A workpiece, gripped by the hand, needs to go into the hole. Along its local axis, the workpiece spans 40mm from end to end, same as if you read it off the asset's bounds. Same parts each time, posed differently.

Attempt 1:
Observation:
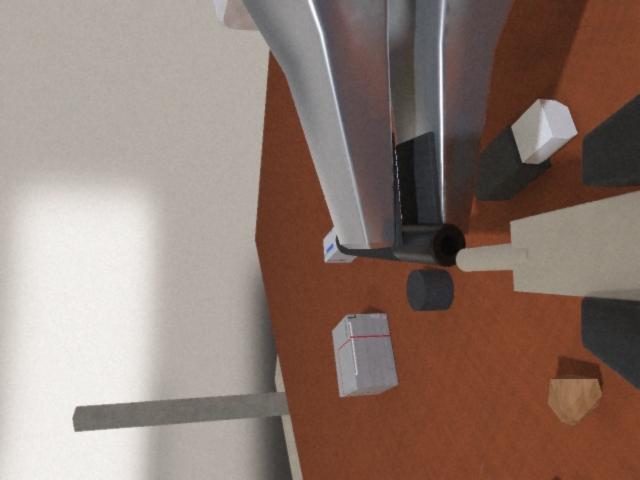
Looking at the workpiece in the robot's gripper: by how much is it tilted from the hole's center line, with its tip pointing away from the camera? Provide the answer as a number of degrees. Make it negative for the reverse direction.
+6
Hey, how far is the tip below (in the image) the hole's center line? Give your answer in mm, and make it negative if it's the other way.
+2.3
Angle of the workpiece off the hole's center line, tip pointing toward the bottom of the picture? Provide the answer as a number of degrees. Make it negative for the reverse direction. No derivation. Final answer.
+6

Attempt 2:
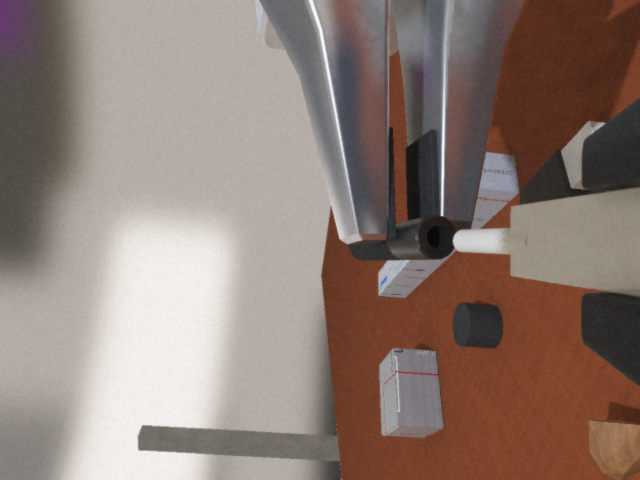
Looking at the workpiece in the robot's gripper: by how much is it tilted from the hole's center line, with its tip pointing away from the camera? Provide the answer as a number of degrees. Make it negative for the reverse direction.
-4
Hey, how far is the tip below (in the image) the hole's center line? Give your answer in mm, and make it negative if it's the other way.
+1.1
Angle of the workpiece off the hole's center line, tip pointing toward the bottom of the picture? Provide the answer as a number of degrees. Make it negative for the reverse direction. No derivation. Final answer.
-3

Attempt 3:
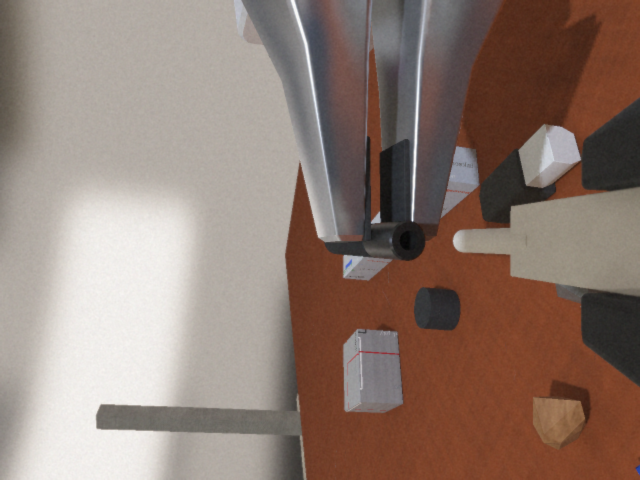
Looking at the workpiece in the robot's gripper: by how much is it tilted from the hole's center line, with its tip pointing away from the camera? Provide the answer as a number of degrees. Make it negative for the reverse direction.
0
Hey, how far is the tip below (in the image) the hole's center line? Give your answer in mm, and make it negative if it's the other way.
0.0
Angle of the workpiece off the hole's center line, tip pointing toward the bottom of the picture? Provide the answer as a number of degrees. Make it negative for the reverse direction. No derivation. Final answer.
0

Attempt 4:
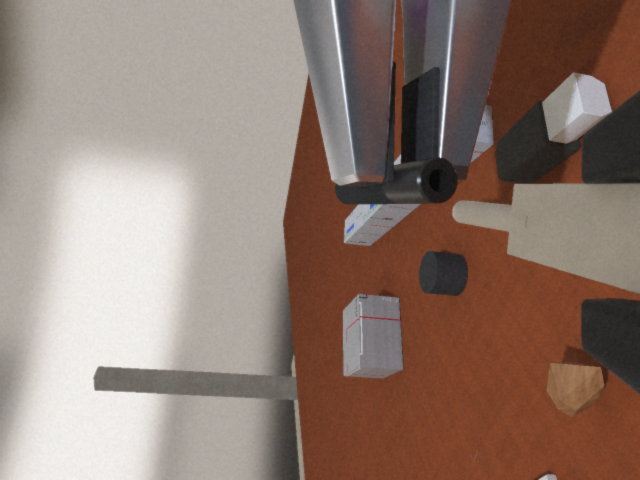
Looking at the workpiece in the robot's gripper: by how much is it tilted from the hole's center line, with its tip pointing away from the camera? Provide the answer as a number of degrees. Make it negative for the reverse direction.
0
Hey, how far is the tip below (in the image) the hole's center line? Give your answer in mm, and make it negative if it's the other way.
+5.3
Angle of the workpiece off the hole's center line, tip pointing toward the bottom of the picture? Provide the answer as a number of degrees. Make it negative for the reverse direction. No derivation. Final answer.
-4

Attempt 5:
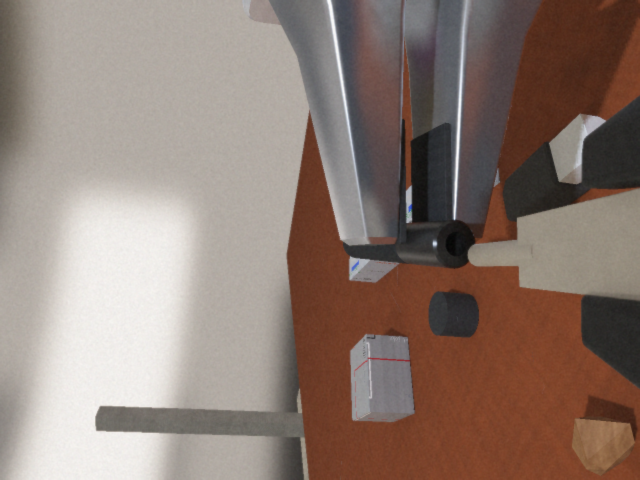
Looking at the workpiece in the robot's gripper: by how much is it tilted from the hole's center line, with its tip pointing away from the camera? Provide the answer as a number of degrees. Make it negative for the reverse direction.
+6
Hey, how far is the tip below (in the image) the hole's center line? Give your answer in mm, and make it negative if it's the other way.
+1.7
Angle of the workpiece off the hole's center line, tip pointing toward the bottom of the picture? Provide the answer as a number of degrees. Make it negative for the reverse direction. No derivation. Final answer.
+3

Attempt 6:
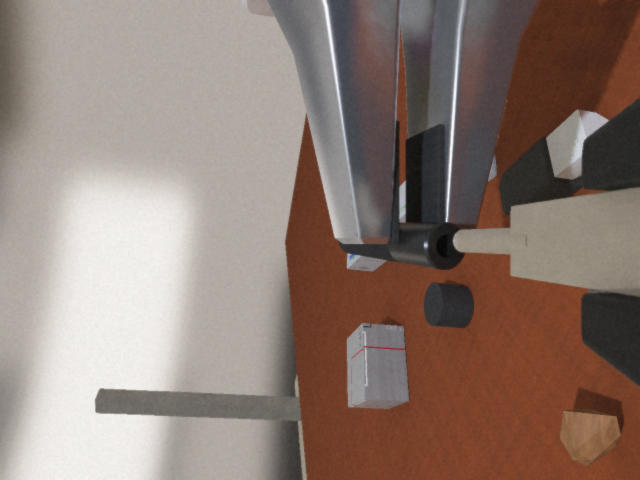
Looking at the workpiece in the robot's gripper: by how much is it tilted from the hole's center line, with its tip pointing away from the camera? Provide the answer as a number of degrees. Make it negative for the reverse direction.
0
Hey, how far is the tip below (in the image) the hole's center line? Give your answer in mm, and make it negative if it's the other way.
-1.0
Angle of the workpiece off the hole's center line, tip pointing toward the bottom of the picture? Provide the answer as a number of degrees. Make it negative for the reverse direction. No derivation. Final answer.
+2

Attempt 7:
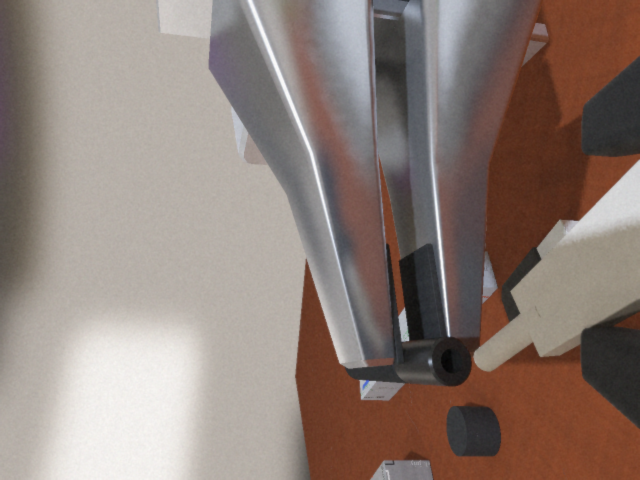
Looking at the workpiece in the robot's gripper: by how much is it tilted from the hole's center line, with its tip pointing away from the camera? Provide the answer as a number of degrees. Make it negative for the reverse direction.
+2
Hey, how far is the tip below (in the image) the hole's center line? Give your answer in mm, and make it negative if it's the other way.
0.0
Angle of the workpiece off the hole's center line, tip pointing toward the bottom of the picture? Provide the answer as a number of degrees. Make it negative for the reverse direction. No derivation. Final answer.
+21

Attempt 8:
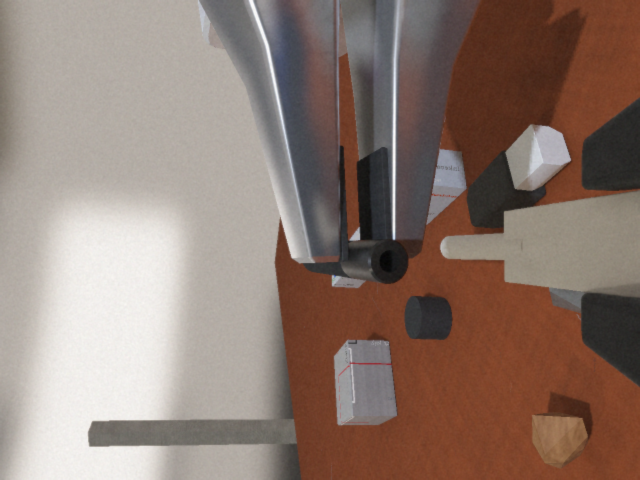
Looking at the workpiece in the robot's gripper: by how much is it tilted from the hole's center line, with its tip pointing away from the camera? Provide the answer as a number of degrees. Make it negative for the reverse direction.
-5
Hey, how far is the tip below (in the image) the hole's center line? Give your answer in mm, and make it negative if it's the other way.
-2.5
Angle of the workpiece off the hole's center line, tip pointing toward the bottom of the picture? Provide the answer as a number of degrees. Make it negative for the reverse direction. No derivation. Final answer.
0
